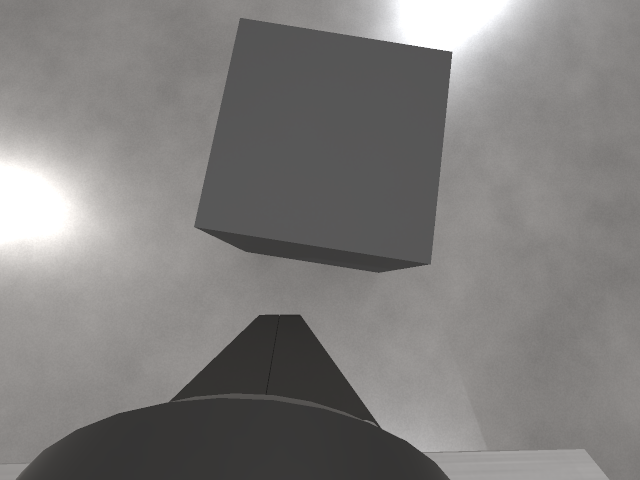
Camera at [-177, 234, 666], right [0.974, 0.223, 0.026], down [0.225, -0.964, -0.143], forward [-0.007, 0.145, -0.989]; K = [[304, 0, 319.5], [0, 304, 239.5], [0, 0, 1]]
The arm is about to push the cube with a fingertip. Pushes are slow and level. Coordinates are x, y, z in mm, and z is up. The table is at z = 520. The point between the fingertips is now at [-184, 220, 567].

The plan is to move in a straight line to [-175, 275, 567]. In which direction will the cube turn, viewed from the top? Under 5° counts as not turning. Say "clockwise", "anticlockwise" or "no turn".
anticlockwise

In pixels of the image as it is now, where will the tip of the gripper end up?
[345, 168]

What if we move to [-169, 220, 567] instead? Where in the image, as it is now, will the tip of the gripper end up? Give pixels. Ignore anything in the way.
[324, 335]

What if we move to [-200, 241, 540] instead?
[262, 254]

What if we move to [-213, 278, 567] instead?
[240, 133]

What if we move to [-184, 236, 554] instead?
[295, 275]

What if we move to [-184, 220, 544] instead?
[286, 316]
